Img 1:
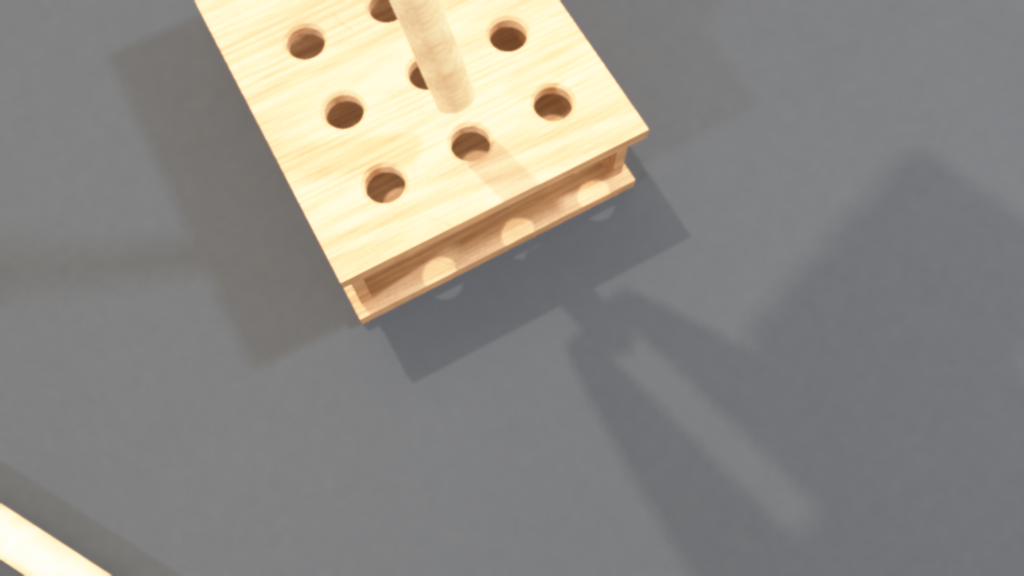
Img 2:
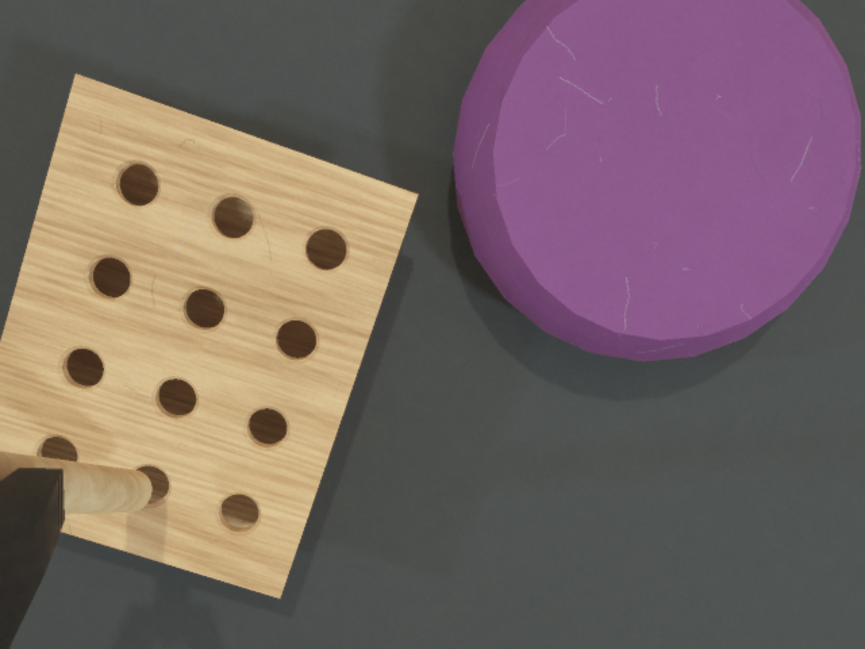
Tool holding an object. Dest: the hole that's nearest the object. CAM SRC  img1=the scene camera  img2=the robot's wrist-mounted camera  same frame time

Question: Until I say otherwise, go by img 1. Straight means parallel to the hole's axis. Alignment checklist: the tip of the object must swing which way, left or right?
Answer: left
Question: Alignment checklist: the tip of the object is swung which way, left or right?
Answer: right
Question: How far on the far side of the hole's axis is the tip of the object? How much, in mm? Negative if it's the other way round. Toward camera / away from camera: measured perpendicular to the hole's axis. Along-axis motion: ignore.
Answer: 3.1
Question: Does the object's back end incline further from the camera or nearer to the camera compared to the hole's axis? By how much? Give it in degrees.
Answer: 17° further
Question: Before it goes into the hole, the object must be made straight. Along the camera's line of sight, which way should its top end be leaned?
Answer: Toward the camera
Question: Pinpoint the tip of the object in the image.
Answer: (455, 99)
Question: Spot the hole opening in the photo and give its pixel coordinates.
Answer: (470, 142)
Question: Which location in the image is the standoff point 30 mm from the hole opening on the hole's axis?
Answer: (462, 65)
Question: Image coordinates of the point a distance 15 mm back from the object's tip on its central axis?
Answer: (433, 45)
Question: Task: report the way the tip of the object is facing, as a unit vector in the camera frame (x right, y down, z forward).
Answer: [0.26, 0.57, 0.78]
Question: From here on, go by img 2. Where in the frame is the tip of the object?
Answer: (130, 490)
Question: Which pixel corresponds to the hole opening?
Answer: (147, 486)
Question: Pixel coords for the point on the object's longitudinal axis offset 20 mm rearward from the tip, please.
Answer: (100, 489)
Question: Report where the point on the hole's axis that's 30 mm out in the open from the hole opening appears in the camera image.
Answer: (103, 537)
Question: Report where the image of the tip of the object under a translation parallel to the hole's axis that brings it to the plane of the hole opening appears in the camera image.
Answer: (149, 470)
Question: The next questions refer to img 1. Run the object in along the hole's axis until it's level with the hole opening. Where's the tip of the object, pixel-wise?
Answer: (459, 131)
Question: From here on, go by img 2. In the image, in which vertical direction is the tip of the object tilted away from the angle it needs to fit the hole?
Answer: Down
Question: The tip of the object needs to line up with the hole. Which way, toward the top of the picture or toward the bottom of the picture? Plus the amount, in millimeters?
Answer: 3.8 mm down
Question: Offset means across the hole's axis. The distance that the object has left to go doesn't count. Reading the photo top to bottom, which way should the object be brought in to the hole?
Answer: Toward the bottom
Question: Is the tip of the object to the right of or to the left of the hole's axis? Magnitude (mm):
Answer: 0.5 mm right
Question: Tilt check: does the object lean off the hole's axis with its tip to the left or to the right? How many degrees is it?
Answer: 1° left
